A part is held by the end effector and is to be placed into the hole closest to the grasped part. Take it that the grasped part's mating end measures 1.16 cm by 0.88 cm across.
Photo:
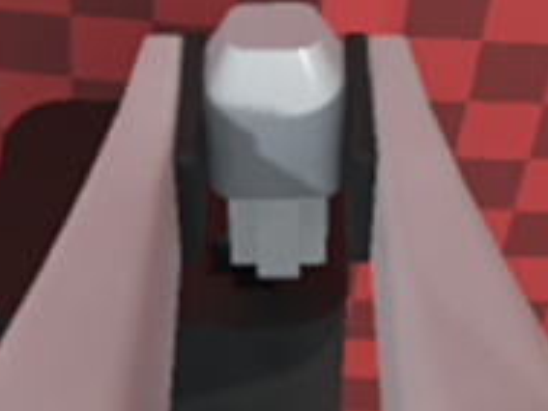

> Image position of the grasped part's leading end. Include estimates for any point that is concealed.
[278, 245]
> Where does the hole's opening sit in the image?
[254, 255]
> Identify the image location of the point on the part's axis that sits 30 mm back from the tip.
[274, 69]
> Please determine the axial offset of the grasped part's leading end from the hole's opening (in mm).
4.8 mm
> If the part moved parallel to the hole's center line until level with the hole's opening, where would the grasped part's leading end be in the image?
[278, 269]
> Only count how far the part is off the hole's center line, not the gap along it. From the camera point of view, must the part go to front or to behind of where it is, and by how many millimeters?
To behind, 2.6 mm
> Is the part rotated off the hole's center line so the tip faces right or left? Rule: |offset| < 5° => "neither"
neither
